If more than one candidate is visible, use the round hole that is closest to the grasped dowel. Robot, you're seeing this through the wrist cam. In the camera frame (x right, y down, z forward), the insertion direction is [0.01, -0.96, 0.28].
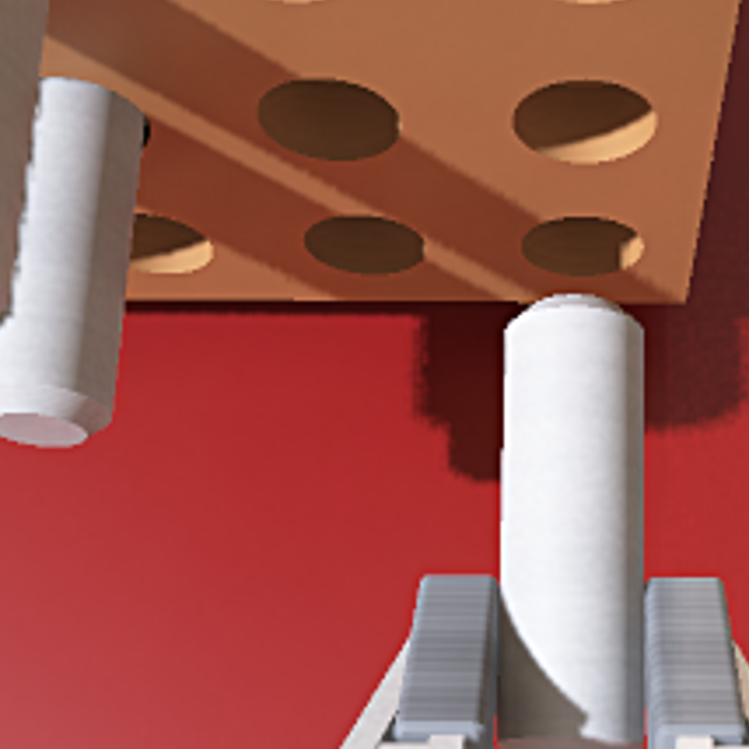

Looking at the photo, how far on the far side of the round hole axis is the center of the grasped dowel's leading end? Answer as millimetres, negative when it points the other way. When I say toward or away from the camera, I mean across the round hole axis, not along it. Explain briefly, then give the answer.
Tip at [575, 314], round hole at [584, 123]
Gap along the axis ≈ 19.0 mm
Pushed straight in, it lands at [577, 112]
Its miss has a component of 10.4 px towards the camera
Scale that way ≈ 6.67 px/mm
Offset = 10.4 / 6.67 = 1.6 mm
Answer: -1.6
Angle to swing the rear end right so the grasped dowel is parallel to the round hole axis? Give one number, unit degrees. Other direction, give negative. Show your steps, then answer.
Tip at [575, 314]
30 mm back along its center line: [571, 676]
If it were straight, that would be at [571, 673]
The difference has a component of 0.6 px left
At about 13.06 px/mm, that's 0.6 / 13.06 = 0.0 mm
Its rear end leans asin(0.0 / 30) = 0° that way
Answer: 0
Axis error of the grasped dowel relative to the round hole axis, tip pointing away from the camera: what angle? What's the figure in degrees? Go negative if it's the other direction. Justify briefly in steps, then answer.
If it were straight, the grasped dowel would be seen about 64° from end-on
It's seen about 67° from end-on
Its rear end leans 67 - 64 = 3° away from the camera, so its tip points towards the camera
Answer: -3
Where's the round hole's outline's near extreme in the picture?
[584, 79]
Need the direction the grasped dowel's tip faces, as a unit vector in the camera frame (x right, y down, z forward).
[0.01, -0.97, 0.24]
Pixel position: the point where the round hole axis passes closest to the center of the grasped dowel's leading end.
[582, 322]
